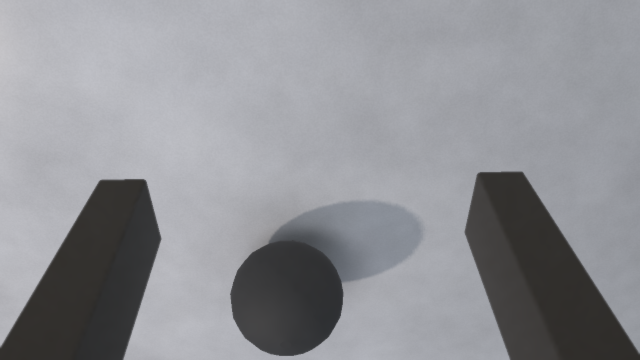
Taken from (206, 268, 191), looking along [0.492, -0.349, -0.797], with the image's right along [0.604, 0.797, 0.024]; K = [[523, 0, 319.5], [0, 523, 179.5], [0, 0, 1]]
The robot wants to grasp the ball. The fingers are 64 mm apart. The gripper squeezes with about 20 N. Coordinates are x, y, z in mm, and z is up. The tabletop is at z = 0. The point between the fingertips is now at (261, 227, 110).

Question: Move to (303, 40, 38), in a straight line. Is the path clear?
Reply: Yes

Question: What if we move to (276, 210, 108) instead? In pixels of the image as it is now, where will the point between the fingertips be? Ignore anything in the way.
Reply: (291, 276)

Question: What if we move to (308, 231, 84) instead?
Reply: (422, 240)
